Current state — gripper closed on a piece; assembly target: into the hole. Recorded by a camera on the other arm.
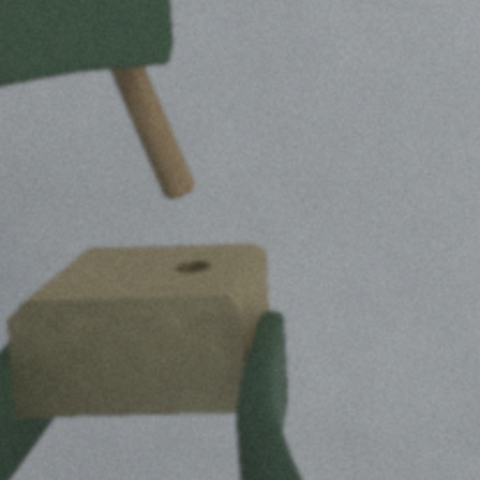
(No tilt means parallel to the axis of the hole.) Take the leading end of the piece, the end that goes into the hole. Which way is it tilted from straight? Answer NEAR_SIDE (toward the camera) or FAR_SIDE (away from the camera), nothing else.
NEAR_SIDE
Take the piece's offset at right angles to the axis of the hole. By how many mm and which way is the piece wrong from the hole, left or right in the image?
0.9 mm left
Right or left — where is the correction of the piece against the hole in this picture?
Right
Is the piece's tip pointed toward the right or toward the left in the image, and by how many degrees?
Toward the right, 19°
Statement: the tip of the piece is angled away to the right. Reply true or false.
true
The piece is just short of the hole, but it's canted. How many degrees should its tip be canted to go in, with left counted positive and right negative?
+19°
